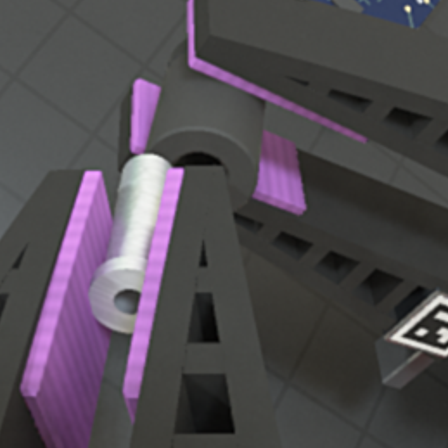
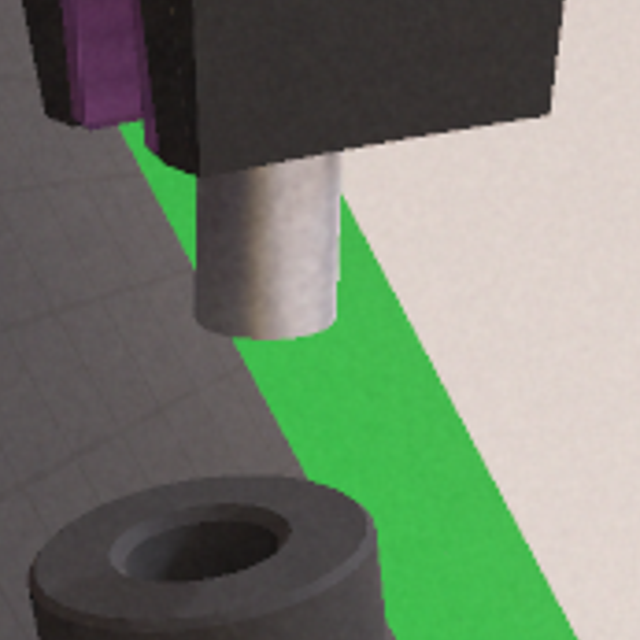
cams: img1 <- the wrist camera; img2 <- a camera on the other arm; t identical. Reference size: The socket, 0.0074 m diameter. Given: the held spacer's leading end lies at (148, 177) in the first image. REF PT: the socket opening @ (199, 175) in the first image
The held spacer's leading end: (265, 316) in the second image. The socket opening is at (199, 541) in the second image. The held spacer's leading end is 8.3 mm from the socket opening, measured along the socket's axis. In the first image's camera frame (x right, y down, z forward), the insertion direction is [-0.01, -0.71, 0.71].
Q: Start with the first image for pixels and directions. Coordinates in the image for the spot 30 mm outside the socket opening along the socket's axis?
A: (172, 340)
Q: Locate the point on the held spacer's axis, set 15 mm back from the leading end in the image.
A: (137, 249)
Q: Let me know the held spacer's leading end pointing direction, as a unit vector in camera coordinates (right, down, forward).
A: [-0.09, -0.63, 0.77]
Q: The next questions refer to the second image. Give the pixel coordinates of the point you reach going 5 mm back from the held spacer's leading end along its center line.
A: (267, 217)
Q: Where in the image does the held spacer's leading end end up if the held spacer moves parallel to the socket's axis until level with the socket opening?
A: (283, 472)
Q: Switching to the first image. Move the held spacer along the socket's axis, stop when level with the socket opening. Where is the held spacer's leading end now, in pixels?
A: (157, 138)
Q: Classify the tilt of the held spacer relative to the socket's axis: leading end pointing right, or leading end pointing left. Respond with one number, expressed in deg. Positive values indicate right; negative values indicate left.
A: -2.8
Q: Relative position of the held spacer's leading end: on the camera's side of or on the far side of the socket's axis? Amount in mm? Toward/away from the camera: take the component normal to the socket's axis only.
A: 5 mm to the camera's side
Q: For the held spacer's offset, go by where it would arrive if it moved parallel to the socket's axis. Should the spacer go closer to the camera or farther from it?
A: Farther
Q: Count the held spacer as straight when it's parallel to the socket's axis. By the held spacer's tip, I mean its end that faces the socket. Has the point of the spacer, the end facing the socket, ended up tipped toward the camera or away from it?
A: Away from it
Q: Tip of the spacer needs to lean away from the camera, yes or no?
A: No
